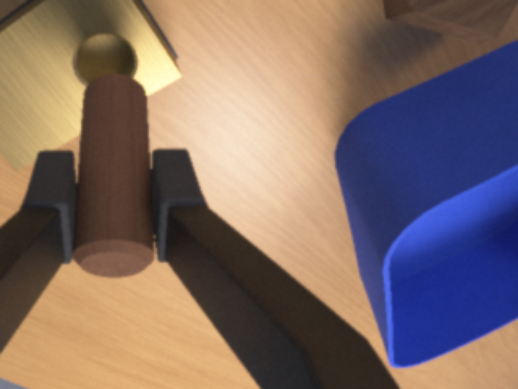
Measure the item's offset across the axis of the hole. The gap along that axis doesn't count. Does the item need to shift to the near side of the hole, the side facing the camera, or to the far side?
near
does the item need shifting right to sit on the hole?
no
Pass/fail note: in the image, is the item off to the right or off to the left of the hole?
Off to the right
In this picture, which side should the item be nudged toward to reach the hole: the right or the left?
It should be nudged toward the left.
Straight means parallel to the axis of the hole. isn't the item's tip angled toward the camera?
yes
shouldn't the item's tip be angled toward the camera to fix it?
no
